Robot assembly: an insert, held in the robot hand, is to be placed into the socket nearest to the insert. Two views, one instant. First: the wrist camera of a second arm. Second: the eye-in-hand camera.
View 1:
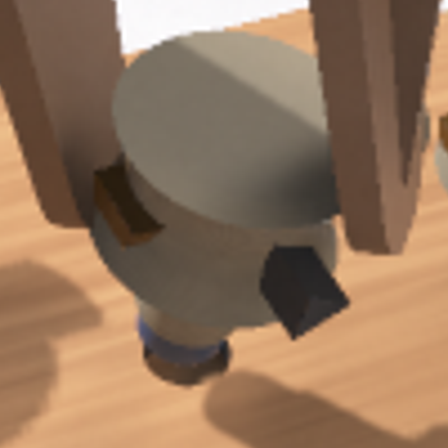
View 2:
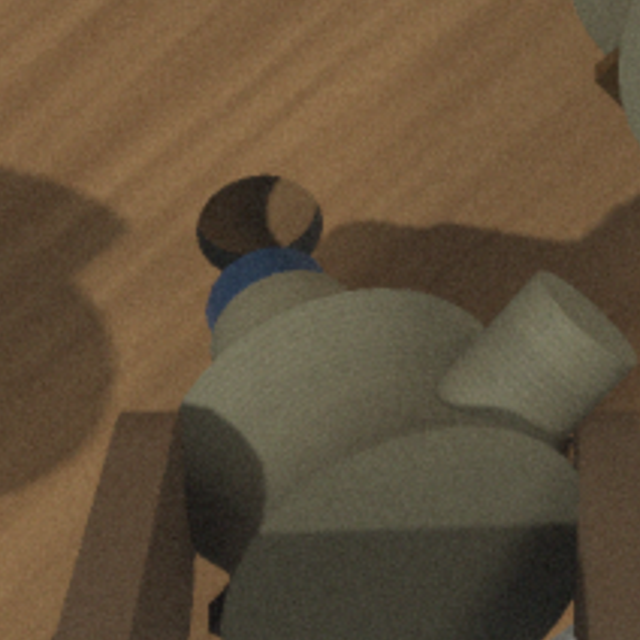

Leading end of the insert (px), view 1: (179, 330)
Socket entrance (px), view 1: (187, 353)
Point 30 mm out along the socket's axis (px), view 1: (193, 182)
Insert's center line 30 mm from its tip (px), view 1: (232, 171)
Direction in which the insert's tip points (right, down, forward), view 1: [-0.18, 0.63, 0.76]
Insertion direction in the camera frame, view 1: [-0.01, 0.70, 0.71]
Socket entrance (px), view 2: (260, 228)
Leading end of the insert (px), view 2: (265, 296)
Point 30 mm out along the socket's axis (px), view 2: (300, 441)
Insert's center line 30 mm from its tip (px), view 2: (379, 518)
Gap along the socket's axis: 7 mm
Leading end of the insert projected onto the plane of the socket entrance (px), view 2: (257, 252)
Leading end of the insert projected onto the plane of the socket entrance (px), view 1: (178, 366)
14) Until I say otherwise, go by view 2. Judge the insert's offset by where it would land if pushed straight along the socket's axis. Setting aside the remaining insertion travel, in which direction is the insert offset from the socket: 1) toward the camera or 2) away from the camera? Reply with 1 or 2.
2
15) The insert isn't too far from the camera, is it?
Yes, it is.
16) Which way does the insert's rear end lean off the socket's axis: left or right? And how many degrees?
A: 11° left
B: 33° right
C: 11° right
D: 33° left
C
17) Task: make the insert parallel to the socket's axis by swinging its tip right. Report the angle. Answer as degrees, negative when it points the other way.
11
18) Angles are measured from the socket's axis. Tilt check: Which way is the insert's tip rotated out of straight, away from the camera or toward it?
The tip is rotated 3° toward the camera.
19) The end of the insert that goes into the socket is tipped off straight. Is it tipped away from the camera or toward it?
toward
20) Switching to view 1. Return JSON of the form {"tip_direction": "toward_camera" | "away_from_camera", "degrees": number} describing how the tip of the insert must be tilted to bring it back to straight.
{"tip_direction": "toward_camera", "degrees": 4}
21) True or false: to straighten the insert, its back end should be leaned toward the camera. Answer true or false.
false
